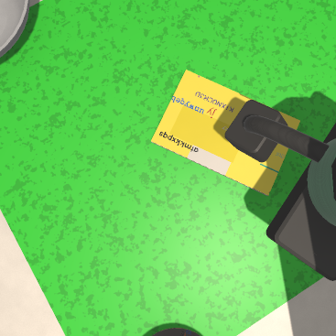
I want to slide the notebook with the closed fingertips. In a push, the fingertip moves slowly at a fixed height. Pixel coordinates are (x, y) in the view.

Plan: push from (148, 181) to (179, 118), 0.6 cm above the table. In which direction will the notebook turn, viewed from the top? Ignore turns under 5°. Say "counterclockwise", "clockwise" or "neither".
clockwise
